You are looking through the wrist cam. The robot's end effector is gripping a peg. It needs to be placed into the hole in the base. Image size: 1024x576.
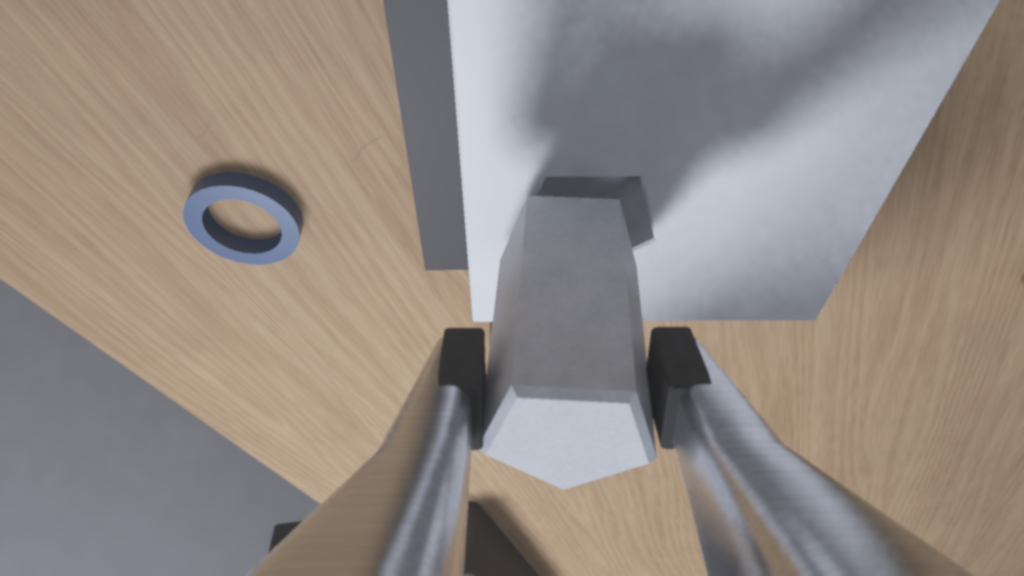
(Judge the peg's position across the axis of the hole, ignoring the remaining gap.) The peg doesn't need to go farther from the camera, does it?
No, it doesn't.
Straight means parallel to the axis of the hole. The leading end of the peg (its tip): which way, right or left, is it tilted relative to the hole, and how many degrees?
Right, 3°
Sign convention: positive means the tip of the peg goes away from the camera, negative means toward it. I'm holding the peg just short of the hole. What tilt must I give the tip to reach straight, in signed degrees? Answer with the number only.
-7
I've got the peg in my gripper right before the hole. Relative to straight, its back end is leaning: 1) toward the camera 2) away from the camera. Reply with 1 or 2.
1
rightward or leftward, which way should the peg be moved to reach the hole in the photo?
rightward
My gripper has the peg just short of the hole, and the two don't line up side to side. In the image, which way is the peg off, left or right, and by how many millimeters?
Left, 4.0 mm
